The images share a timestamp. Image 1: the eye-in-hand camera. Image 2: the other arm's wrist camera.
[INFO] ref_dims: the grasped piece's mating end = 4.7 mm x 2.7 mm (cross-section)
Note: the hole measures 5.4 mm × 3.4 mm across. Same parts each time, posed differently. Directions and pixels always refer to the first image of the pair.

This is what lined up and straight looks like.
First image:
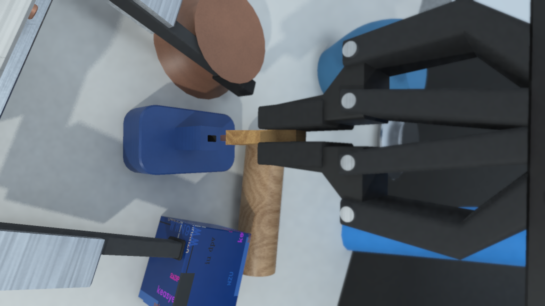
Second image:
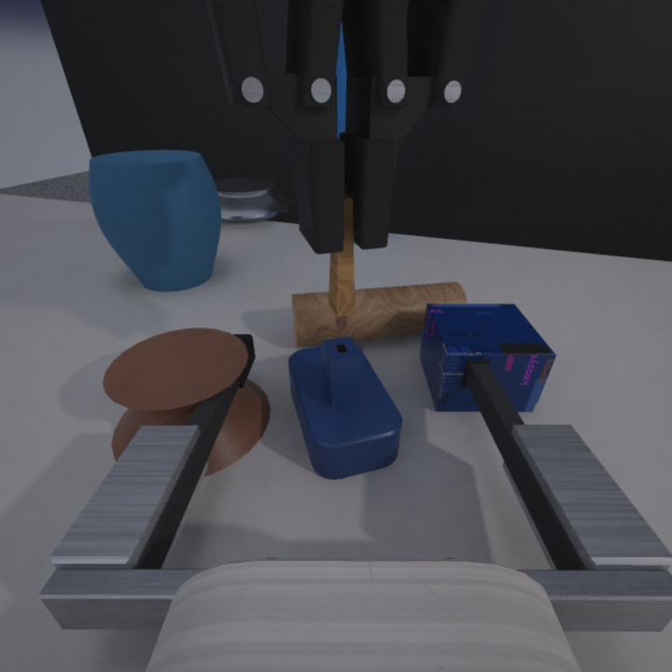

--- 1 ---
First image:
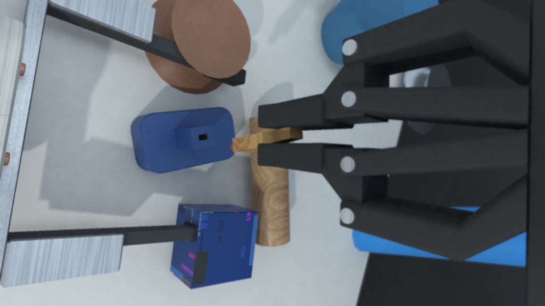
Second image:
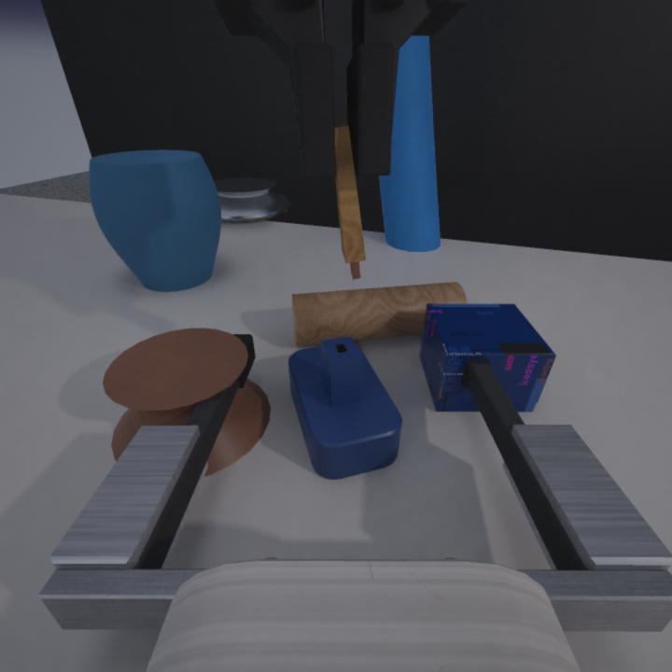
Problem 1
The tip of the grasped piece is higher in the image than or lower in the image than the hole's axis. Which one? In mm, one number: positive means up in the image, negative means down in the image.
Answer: -5.2

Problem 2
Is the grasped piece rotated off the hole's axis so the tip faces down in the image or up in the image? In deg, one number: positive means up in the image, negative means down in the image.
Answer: -8

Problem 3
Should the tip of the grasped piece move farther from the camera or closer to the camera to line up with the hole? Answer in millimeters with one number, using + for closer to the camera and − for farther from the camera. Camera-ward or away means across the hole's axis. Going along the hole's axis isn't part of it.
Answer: +2.3

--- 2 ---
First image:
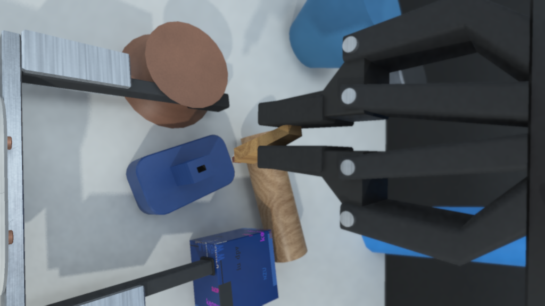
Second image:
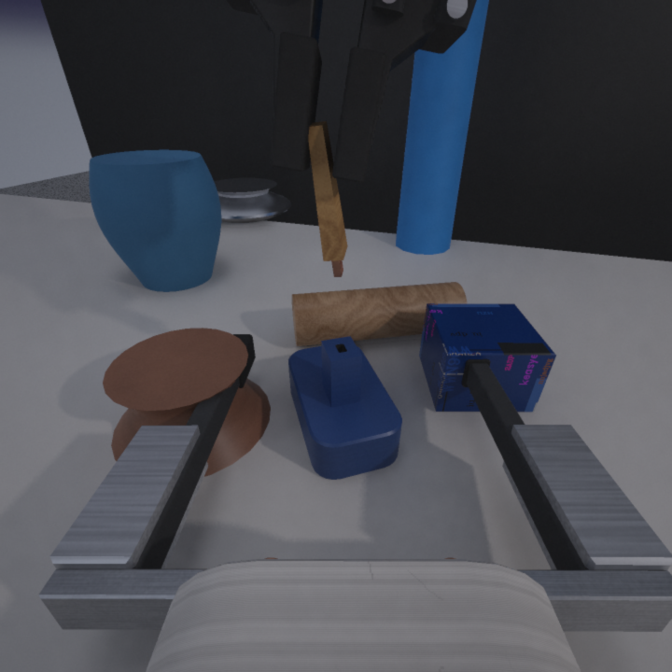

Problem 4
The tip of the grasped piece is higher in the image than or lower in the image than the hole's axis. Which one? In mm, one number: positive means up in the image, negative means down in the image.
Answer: +0.4

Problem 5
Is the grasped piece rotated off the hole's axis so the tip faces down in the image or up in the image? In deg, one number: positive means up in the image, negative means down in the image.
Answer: -8

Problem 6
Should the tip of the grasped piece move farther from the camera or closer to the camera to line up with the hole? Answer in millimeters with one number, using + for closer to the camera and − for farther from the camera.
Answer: +3.8

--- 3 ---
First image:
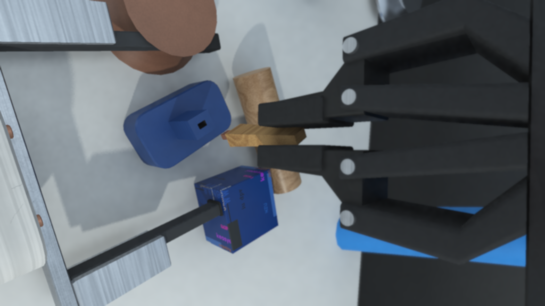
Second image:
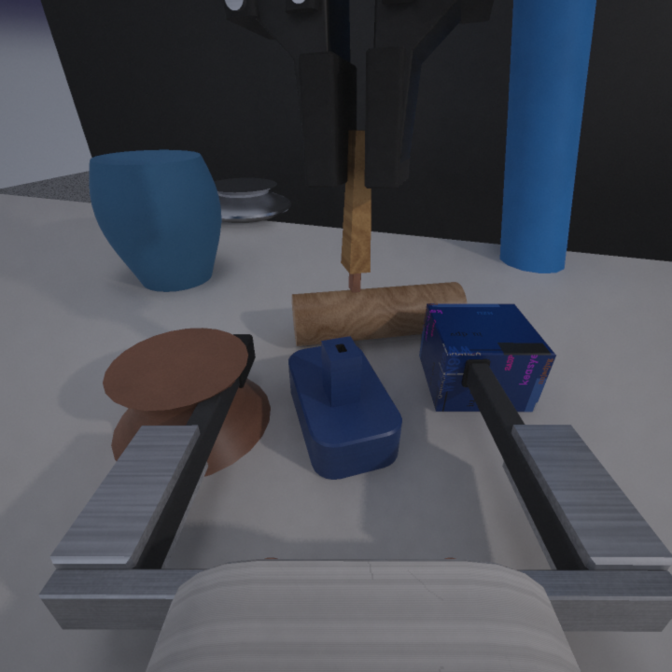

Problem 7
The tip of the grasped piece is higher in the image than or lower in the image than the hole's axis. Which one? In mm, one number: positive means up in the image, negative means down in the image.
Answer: -5.1

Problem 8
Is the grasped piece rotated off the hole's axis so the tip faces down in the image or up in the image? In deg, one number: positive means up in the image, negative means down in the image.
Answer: 0

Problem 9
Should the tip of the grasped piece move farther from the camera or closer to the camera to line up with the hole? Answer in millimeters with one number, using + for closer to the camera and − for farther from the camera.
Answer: -4.1
